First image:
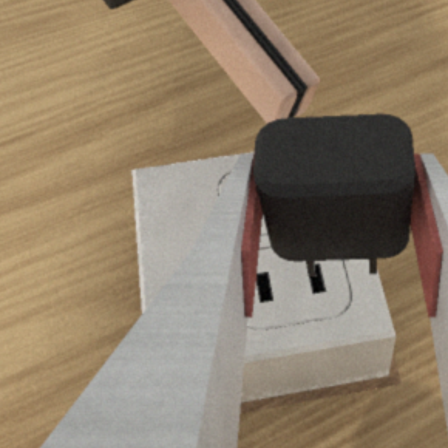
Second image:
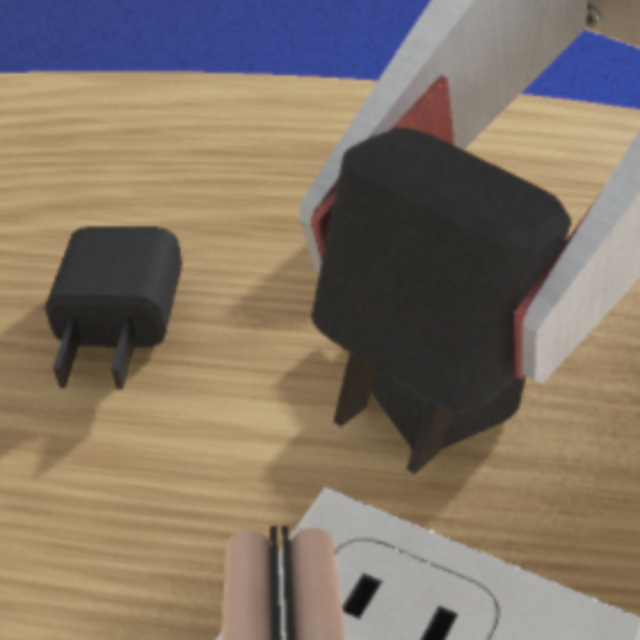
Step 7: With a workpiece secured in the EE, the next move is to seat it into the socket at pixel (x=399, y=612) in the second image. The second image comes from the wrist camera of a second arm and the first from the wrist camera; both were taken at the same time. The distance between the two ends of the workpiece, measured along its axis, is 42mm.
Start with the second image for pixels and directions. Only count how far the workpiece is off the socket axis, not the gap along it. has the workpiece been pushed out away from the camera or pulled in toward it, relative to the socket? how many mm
pushed out away from the camera, 12.6 mm
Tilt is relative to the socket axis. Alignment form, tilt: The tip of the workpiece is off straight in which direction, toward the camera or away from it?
The tip is off straight by 3° toward the camera.
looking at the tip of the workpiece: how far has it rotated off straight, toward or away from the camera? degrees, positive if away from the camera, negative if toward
-3°
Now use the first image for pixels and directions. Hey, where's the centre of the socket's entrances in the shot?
x=290, y=282
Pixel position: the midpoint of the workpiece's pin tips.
x=342, y=262
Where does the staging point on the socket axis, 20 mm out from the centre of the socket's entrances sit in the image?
x=288, y=236
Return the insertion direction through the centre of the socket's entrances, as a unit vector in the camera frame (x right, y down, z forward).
[0.00, 0.59, 0.80]
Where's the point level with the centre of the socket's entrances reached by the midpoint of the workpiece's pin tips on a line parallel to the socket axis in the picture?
x=339, y=313
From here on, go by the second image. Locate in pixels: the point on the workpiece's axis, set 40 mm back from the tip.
x=457, y=188
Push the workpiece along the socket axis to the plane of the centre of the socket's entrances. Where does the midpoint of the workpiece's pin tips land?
x=369, y=541
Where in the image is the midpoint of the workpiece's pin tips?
x=385, y=439
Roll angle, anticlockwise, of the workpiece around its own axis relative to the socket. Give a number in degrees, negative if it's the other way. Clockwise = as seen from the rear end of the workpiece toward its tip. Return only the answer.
-11
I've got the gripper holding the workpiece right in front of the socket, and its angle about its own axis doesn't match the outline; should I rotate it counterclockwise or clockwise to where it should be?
Rotate it 11° counterclockwise.
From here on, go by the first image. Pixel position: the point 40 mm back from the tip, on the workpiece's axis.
x=333, y=155
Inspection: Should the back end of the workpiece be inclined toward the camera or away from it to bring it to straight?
The back end should be inclined 5° away from the camera.
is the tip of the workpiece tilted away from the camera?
yes
